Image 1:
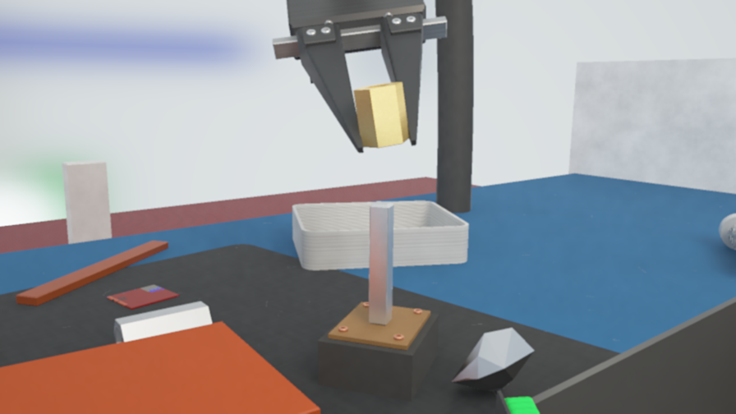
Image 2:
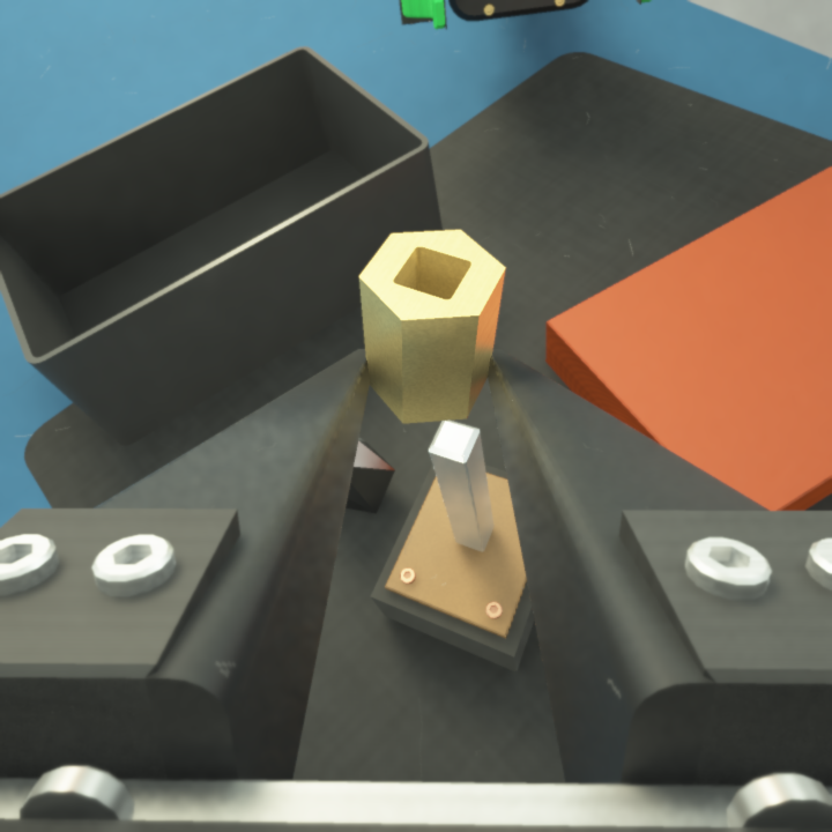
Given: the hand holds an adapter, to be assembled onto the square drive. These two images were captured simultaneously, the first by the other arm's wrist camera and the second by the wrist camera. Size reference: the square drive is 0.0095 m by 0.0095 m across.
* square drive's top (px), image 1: (382, 202)
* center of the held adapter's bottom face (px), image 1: (385, 143)
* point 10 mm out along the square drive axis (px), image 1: (382, 182)
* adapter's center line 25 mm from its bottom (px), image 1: (378, 90)
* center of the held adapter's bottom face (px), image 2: (428, 379)
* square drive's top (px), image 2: (453, 437)
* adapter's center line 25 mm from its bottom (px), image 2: (432, 280)
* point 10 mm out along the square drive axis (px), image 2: (448, 414)
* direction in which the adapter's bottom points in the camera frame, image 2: [-0.01, 0.60, 0.80]
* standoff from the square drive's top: 28 mm
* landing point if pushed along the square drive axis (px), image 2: (446, 450)
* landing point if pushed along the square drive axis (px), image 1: (384, 201)
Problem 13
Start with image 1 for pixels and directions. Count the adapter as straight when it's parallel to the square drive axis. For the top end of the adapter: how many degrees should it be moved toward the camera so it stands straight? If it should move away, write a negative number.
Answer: -5°
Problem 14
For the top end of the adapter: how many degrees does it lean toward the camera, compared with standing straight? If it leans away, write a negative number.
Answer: +5°
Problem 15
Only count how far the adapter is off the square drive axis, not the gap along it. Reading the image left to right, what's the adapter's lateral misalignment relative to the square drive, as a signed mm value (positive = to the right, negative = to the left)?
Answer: +1 mm
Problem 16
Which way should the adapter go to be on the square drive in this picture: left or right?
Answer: left
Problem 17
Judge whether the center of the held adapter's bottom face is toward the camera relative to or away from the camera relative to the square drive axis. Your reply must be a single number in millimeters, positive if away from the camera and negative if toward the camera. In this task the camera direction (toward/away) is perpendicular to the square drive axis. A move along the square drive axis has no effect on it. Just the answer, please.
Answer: 3
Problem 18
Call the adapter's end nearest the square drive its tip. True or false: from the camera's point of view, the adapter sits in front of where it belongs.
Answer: False
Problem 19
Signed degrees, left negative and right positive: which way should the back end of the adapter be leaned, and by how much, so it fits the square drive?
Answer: +9°
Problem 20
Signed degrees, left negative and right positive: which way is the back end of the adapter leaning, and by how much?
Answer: -9°
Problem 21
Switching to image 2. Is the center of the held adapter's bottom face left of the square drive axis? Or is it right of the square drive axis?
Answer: left
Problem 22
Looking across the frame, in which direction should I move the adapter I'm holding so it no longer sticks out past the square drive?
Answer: To the right.
